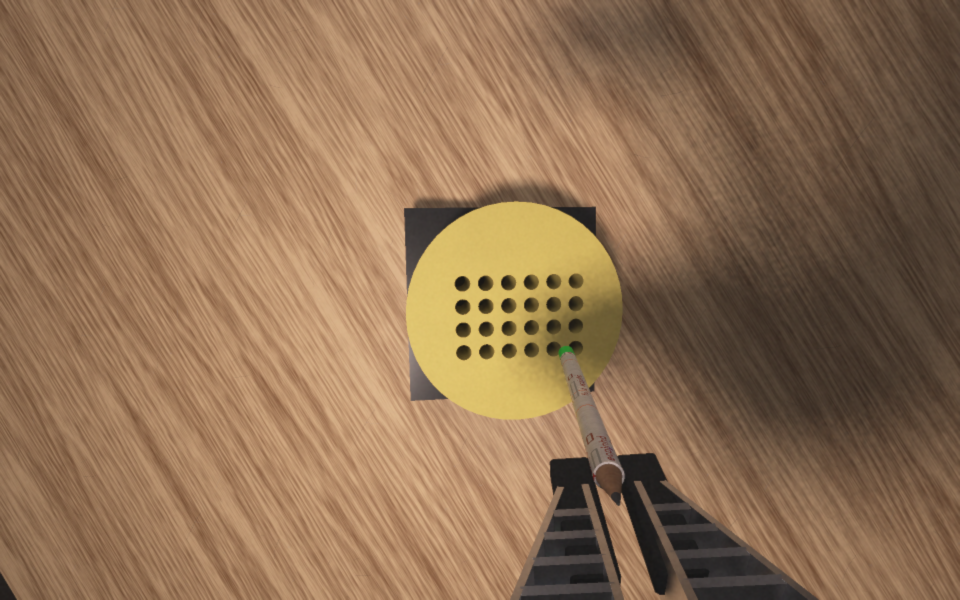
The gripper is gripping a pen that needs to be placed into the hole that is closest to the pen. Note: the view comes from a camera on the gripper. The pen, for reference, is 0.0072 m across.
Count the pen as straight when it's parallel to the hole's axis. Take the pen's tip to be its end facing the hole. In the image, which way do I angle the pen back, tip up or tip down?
Tip down
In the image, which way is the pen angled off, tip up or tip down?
Tip up
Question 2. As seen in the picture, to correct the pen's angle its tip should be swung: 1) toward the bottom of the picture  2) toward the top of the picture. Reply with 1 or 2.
1
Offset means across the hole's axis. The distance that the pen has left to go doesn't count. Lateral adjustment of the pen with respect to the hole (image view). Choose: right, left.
Left
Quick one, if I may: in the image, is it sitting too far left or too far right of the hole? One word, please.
right
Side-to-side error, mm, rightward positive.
3.5 mm
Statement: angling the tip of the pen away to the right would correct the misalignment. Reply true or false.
false
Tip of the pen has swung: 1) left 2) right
2
